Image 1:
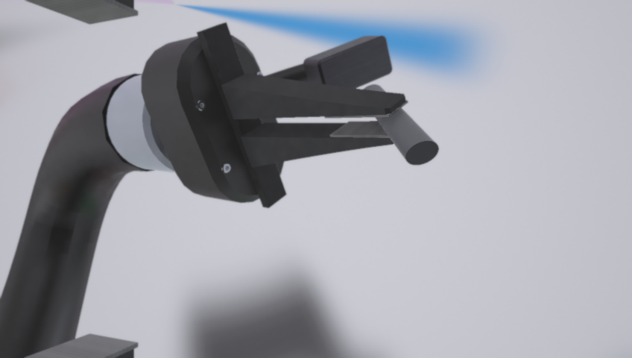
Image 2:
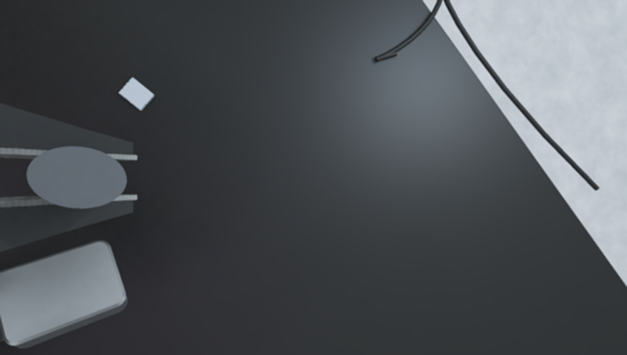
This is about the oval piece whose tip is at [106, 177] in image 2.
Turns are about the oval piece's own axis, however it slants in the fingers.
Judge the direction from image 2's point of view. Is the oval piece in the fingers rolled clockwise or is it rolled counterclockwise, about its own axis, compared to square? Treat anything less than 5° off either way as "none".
clockwise

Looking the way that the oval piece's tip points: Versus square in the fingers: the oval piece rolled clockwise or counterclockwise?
clockwise

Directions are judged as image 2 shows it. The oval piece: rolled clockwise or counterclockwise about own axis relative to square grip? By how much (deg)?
6° clockwise
